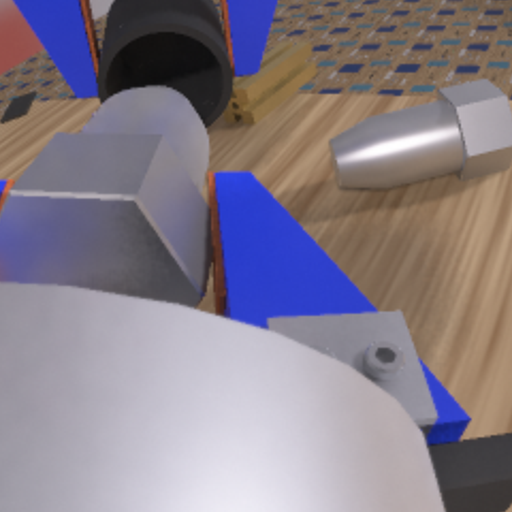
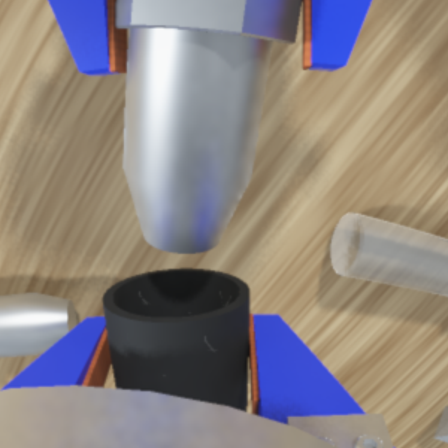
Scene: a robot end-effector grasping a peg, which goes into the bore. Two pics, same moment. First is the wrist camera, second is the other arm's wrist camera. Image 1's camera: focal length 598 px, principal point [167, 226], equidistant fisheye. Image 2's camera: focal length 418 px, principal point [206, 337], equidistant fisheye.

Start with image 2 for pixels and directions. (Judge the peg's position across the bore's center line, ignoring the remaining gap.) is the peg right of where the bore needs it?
yes
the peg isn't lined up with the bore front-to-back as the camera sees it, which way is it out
back, away from the camera
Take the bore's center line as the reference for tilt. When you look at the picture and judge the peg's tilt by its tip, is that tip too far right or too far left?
The tip is too far left.
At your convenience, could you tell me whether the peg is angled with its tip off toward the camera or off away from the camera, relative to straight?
Away
